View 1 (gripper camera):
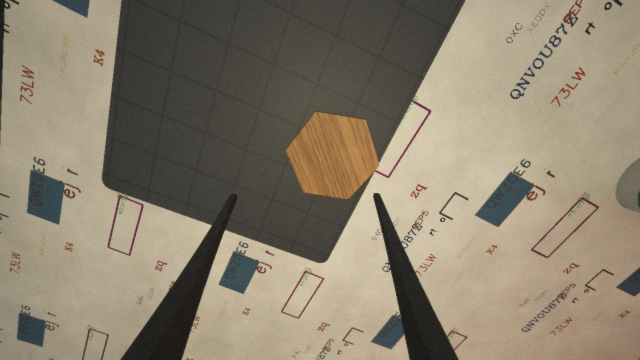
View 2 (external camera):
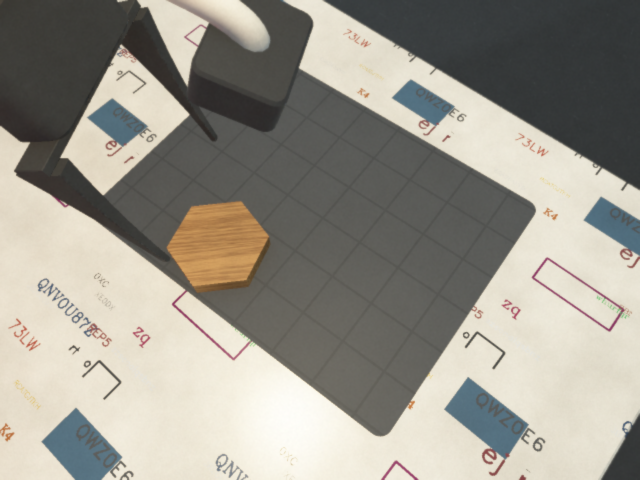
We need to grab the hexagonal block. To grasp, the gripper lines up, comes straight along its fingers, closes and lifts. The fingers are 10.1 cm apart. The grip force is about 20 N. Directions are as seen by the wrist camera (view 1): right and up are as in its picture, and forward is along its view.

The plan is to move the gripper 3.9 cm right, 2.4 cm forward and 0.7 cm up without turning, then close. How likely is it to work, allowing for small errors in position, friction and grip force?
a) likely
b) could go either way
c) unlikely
b
